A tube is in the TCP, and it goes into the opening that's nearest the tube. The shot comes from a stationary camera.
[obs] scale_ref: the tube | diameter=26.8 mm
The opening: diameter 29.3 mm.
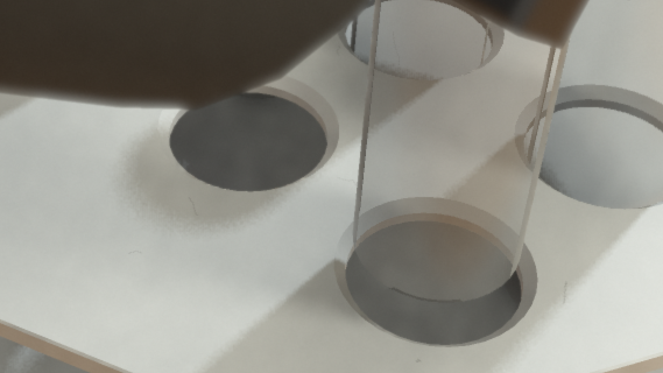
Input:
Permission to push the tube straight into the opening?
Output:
Yes. It's lined up and straight, so slide it straight in.
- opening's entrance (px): [435, 267]
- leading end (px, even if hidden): [435, 243]
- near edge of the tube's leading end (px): [426, 298]
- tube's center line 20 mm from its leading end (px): [450, 152]
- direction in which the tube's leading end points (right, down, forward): [0.00, 0.72, 0.70]
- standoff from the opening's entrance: 7 mm
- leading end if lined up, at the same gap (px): [439, 240]
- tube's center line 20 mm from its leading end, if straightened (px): [450, 151]
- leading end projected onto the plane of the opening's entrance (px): [431, 271]
